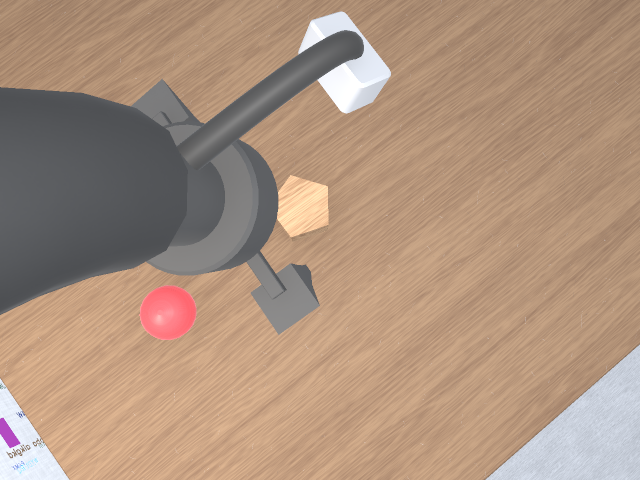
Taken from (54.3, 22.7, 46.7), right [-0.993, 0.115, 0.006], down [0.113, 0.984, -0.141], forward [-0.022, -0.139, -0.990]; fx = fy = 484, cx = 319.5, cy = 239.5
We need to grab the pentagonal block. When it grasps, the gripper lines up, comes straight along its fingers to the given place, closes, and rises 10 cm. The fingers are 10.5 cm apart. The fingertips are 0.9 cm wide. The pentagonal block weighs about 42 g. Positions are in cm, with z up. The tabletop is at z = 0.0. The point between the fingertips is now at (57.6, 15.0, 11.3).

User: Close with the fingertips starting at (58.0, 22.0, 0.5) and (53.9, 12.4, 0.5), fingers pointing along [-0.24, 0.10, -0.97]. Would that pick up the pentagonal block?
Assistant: No
